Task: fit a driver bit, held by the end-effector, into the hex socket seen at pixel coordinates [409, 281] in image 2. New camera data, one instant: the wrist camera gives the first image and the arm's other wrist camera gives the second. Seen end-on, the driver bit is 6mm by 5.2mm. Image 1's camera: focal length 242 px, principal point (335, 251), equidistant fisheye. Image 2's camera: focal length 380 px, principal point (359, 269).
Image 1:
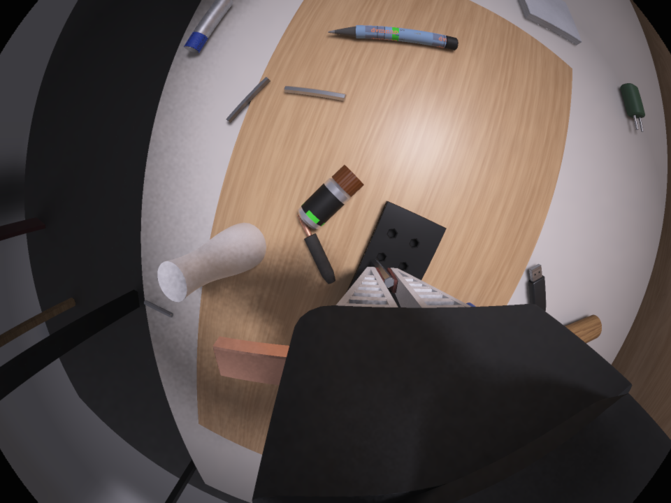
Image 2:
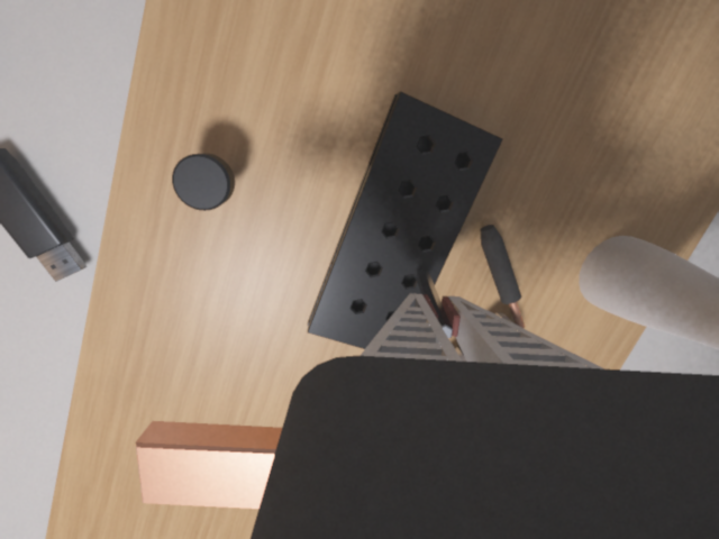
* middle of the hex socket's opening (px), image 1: (381, 257)
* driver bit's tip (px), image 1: (374, 263)
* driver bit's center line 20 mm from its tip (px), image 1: (379, 269)
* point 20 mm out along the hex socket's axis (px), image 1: (383, 265)
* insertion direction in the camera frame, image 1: [0.12, -0.23, 0.96]
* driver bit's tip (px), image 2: (422, 274)
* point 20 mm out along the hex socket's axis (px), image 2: (422, 299)
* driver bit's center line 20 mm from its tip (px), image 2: (429, 295)
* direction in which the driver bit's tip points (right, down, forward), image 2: [0.00, -0.38, 0.92]
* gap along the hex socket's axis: 2 mm
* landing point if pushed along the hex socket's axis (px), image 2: (421, 273)
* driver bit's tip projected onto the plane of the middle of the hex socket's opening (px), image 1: (374, 262)
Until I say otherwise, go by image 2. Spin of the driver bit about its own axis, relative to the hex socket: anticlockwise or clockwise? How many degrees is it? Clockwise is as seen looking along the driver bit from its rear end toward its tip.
18° anticlockwise
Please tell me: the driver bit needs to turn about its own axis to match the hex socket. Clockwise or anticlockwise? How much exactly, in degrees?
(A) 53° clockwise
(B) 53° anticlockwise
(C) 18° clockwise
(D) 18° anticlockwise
C
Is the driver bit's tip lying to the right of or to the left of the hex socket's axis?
right
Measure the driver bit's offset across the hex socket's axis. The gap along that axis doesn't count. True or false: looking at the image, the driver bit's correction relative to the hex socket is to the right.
False
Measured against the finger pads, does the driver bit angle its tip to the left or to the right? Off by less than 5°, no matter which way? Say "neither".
neither
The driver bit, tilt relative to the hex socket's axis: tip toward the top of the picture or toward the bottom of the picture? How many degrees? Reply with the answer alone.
4° up
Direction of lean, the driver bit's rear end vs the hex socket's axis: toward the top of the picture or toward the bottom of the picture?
down
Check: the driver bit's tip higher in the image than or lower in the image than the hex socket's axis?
higher
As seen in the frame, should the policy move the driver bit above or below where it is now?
Below
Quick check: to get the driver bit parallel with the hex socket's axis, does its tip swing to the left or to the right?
left
